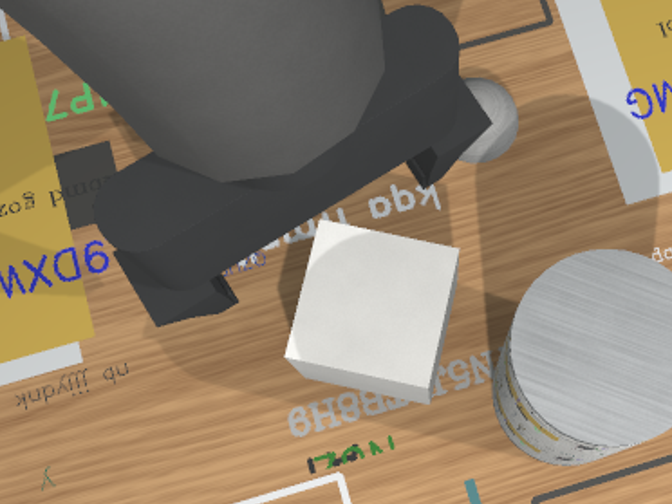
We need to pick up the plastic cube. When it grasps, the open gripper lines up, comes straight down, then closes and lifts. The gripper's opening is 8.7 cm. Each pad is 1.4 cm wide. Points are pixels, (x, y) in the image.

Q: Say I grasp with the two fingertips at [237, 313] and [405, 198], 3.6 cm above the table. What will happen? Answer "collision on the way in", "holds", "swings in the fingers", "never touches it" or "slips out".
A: slips out
